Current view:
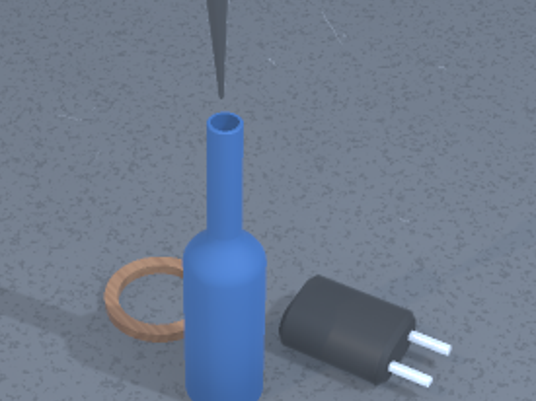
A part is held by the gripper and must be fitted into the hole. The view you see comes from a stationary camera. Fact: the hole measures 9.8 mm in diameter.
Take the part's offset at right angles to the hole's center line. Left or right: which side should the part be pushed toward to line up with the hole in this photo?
right
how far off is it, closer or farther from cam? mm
closer, 4.6 mm
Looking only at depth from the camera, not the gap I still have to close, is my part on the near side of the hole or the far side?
It's on the near side.
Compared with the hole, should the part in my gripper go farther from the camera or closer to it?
It should go farther from the camera.
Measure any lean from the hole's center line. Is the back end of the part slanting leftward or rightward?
It slants leftward.
